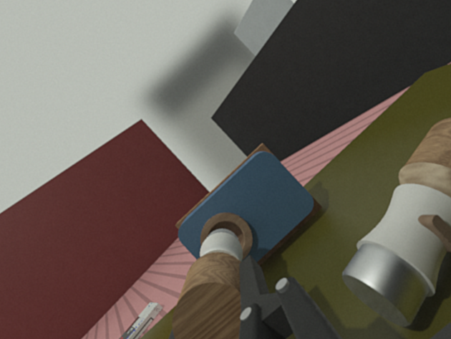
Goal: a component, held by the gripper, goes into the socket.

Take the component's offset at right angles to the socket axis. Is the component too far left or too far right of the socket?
left
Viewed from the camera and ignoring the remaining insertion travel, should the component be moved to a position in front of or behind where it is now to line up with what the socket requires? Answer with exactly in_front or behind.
behind
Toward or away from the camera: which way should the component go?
Away from the camera
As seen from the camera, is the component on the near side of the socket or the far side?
near
